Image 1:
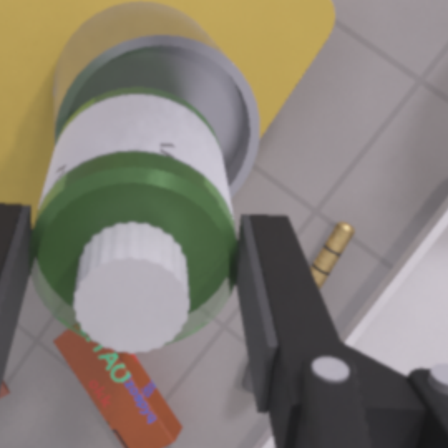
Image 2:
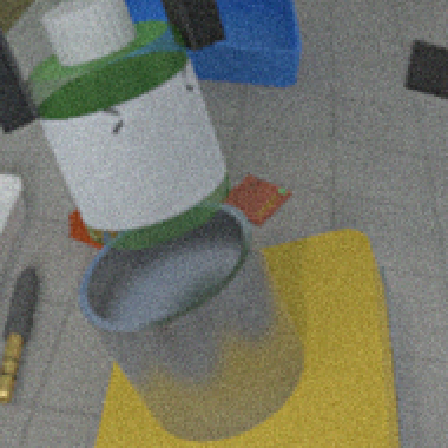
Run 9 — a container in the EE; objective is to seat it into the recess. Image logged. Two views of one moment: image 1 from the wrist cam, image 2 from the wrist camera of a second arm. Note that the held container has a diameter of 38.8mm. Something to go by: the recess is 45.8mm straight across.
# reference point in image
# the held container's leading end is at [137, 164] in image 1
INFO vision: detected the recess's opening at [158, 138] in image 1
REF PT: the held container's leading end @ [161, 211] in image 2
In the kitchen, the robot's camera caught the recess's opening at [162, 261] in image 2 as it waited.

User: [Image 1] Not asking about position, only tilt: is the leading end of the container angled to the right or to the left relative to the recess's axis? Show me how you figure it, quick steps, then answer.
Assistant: Leading end at [137, 164]
50 mm back along its center line: [132, 280]
If it were straight, that would be at [166, 264]
The difference has a component of 37.2 px to the left
At about 5.67 px/mm, that's 37.2 / 5.67 = 6.6 mm
Its rear end leans asin(6.6 / 50) = 8° that way, so its leading end points to the right
Final answer: right
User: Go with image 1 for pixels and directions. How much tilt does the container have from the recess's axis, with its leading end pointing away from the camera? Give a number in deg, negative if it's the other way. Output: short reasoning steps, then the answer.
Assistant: Leading end at [137, 164]
50 mm back along its center line: [132, 280]
If it were straight, that would be at [166, 264]
The difference has a component of 5.4 px further from the camera
At about 4.98 px/mm, that's 5.4 / 4.98 = 1.1 mm
Its rear end leans asin(1.1 / 50) = 1° that way, so its leading end points nearer to the camera
Final answer: -1
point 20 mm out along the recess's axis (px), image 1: [169, 167]
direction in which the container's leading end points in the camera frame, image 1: [0.05, -0.47, 0.88]
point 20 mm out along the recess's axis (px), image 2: [130, 203]
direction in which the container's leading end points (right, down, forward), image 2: [0.31, 0.74, 0.60]
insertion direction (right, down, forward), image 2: [0.40, 0.65, 0.65]
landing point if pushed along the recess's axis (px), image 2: [179, 246]
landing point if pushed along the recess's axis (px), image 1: [132, 146]
